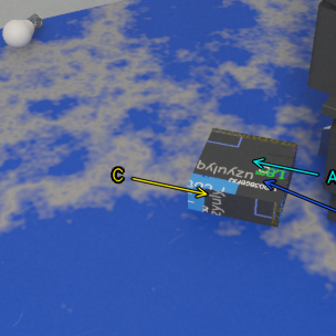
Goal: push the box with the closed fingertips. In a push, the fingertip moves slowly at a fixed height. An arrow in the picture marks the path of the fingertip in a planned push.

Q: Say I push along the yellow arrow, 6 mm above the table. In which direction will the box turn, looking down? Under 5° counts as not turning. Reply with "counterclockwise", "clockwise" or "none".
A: counterclockwise
